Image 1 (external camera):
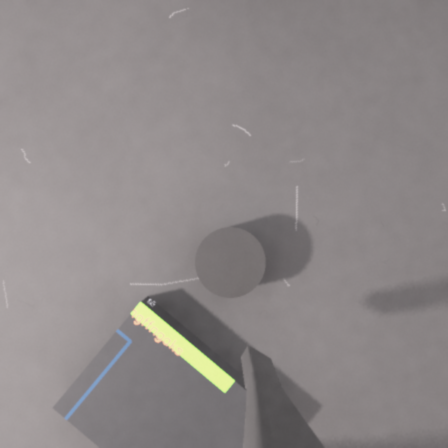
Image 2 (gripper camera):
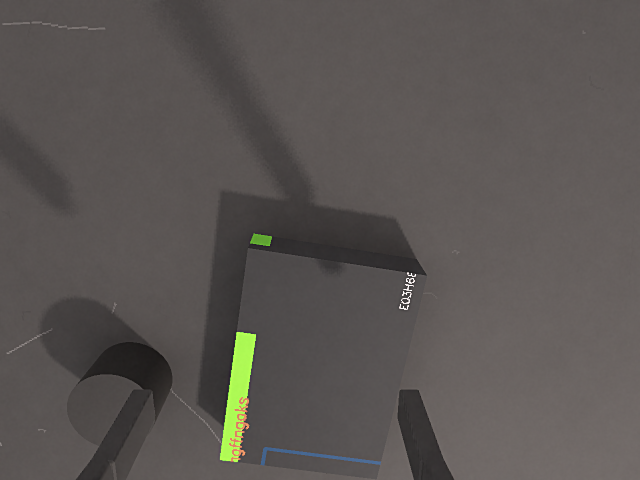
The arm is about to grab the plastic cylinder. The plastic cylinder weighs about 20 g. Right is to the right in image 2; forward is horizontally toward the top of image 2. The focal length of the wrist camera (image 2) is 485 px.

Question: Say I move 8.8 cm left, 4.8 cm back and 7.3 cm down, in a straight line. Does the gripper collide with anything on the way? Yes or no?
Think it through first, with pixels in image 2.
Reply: Path of the gripper's tip: [276, 404] to [106, 399]
Height above the table: 5.7 cm to -1.7 cm
After 5.5 cm, a finger hits the plastic cylinder at [83, 412].
Answer: Yes

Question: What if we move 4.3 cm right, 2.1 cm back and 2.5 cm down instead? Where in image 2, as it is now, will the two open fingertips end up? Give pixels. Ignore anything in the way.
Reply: [297, 410] and [499, 410]

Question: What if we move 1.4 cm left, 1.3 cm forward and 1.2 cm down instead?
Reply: [118, 348] and [350, 348]

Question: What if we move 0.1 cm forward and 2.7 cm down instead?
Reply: [177, 356] and [385, 356]

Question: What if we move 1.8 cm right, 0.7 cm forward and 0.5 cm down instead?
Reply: [215, 375] and [453, 375]

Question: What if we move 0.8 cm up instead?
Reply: [145, 421] and [402, 421]

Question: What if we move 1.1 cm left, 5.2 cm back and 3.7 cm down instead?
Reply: [167, 457] and [350, 456]
